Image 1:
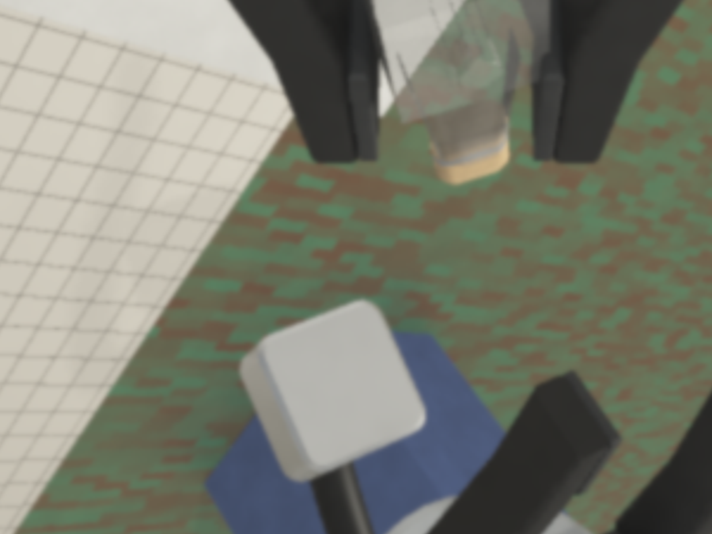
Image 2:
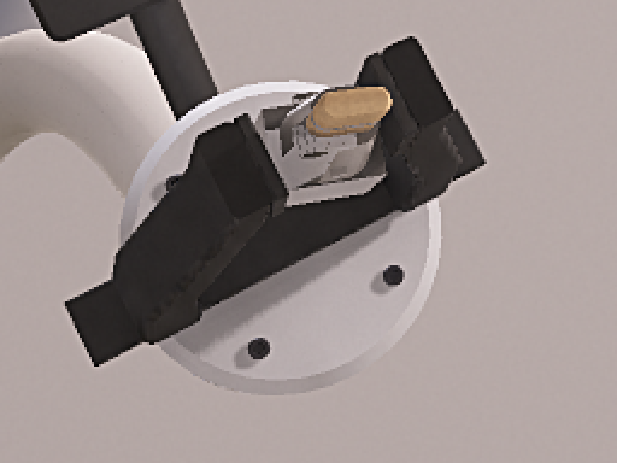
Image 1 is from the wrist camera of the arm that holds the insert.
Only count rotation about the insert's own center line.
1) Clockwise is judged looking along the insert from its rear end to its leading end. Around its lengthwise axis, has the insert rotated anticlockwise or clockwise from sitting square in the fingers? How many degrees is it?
17 deg anticlockwise

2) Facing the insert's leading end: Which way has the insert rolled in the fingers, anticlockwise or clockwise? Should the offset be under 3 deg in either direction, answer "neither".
Clockwise

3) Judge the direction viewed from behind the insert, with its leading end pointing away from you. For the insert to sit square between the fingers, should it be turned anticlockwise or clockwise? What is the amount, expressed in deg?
17 deg clockwise
